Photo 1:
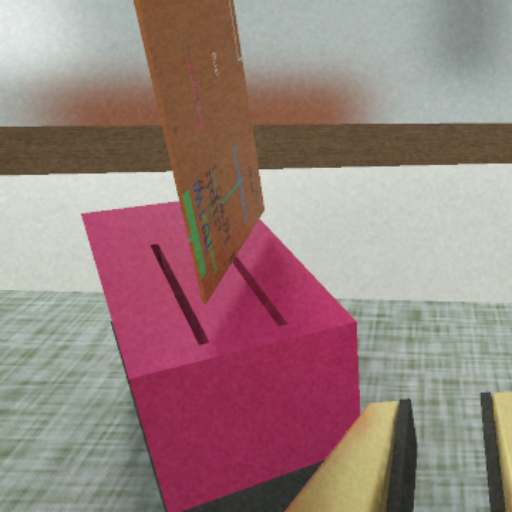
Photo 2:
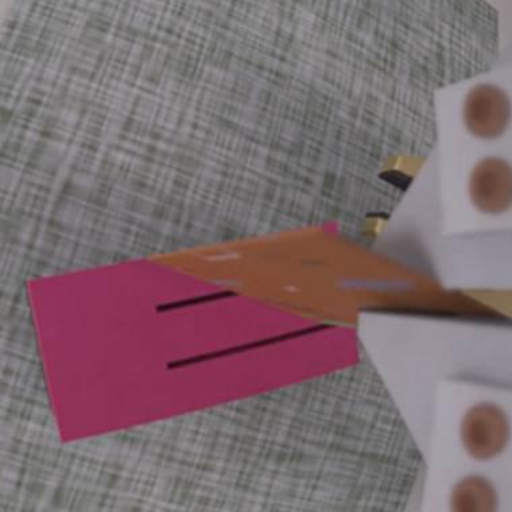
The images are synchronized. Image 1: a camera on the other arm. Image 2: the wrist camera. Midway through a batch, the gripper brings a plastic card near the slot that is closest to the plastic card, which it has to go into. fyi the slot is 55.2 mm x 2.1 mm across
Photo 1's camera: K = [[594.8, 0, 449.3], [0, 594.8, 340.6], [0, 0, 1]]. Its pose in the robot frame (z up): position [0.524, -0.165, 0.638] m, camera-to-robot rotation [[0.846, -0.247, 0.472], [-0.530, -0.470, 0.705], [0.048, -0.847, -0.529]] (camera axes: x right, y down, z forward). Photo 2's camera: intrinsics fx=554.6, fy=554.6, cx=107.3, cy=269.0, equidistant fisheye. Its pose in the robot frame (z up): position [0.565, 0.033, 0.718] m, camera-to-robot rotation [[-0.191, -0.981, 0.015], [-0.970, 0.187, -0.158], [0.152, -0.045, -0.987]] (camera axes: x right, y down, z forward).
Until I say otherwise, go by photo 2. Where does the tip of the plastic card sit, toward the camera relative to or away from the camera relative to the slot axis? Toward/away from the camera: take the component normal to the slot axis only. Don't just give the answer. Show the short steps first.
Photo 2: tip at (237, 291), slot at (249, 289)
Photo 1: tip at (238, 249), slot at (245, 273)
Let g be the gap along the axis, d the offset away from photo 2's camera, and s the offset downward in photo 2
s ≈ 0.5 mm
In photo 2 it looks -3.2 mm out along the axis: 0.4 g + 0.92 d = -3.2
In photo 1 it looks 6.0 mm out along the axis: 0.91 g - 0.42 d - 0.02 s = 6.0
Solving: g = 4.2 mm, d = -5.3 mm
Answer: toward

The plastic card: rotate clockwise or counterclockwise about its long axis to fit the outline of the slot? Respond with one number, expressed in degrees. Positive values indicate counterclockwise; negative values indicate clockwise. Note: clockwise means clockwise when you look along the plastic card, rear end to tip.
30

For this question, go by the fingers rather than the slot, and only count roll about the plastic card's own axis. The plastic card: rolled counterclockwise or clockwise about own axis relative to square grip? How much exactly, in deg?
clockwise, 17°

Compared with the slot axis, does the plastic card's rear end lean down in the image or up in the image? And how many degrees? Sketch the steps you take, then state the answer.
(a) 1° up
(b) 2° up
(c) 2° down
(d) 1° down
Tip at (237, 291)
50 mm back along its center line: (337, 296)
If it were straight, that would be at (336, 289)
The difference has a component of 7.1 px down in the image
At about 5.33 px/mm, that's 7.1 / 5.33 = 1.3 mm
Its rear end leans asin(1.3 / 50) = 1° that way, so its tip points up in the image
Answer: d

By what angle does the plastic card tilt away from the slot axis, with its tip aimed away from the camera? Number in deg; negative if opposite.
0
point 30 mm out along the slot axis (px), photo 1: (226, 147)
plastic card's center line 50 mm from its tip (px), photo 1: (196, 18)
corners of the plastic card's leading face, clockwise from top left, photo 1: (260, 212), (263, 212), (209, 300), (204, 300)
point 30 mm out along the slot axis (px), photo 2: (299, 287)
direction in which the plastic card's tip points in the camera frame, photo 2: [-0.16, 0.02, 0.99]
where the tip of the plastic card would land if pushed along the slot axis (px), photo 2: (232, 291)
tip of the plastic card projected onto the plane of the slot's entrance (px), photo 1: (240, 265)

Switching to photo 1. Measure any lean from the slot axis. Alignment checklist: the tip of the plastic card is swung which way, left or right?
right

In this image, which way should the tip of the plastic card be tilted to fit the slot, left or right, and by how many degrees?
Left, 2 degrees

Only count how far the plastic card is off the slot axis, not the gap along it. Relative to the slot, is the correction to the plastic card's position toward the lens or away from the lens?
Toward the lens

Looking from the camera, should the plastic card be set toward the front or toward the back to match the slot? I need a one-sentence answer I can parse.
It should be set toward the front.
